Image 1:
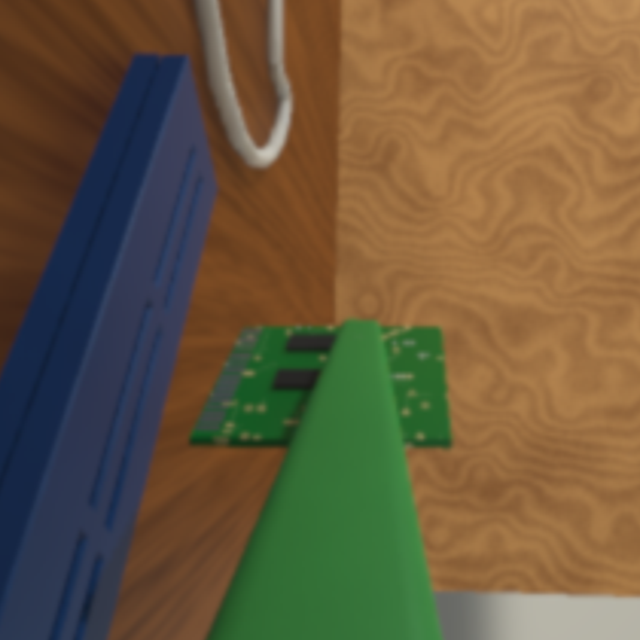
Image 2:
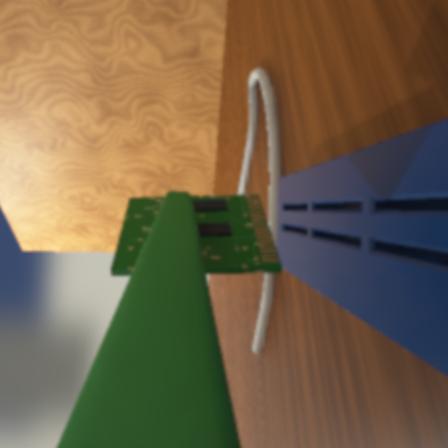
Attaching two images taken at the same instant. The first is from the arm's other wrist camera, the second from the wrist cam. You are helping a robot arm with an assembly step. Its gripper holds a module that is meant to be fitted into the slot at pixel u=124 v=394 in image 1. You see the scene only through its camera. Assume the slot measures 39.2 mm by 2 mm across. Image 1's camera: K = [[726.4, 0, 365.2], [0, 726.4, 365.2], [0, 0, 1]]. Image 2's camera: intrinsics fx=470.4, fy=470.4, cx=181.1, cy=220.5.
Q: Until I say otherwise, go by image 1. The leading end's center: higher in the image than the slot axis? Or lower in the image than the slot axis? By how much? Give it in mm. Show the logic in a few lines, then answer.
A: Leading end at x=219, y=378, slot at x=124, y=394
Gap along the axis ≈ 14.6 mm
Pushed straight in, it lands at x=134, y=376
Its miss has a component of 17.7 px toward the top of the picture
Scale that way ≈ 6.02 px/mm
Offset = 17.7 / 6.02 = 2.9 mm
Final answer: higher, 2.9 mm

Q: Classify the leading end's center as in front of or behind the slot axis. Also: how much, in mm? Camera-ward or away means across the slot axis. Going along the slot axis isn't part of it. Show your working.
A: Image 1: leading end at x=219, y=378, slot at x=124, y=394
Image 2: leading end at x=269, y=228, slot at x=331, y=237
Let g be the gap along the axis, d the offset away from image 1's camera, and s the offset downward in image 1
s ≈ -2.9 mm
In image 1 it looks 15.1 mm out along the axis: 0.94 g + 0.34 d = 15.1
In image 2 it looks -2.0 mm across the axis (down is positive): -0.85 d - 0.52 s = -2.0
Solving: g = 14.6 mm, d = 4.1 mm
Final answer: behind, 4.1 mm

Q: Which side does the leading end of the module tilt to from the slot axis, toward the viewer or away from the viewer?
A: away

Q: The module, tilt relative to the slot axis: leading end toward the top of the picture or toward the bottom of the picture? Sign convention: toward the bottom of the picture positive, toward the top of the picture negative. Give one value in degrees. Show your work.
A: Leading end at x=219, y=378
30 mm back along its center line: x=397, y=378
If it were straight, that would be at x=397, y=382
The difference has a component of 4.0 px toward the top of the picture
At about 6.0 px/mm, that's 4.0 / 6.0 = 0.7 mm
Its back end leans asin(0.7 / 30) = 1° that way, so its leading end points toward the bottom of the picture
Final answer: 1

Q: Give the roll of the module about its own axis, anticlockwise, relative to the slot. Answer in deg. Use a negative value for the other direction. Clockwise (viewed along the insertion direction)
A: -26

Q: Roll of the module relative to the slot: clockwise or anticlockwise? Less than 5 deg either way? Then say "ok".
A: clockwise

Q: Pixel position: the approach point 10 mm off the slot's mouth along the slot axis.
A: x=185, y=395

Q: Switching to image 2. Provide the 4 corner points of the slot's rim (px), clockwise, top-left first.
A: x=311, y=229, x=360, y=238, x=360, y=247, x=311, y=236

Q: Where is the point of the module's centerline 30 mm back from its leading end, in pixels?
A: x=152, y=230

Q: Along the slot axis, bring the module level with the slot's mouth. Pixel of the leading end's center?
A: x=326, y=229
